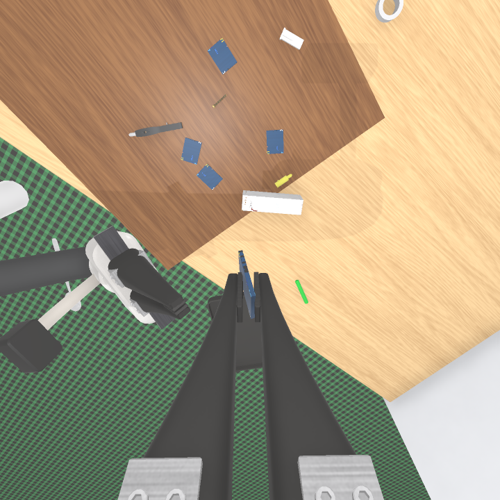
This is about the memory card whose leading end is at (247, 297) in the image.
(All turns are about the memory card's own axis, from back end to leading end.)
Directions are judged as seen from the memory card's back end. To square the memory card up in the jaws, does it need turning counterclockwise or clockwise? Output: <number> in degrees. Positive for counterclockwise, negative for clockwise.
-14.0

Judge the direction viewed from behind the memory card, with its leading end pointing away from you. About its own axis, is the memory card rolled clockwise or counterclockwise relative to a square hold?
counterclockwise

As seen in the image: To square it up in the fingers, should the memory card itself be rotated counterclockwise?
no
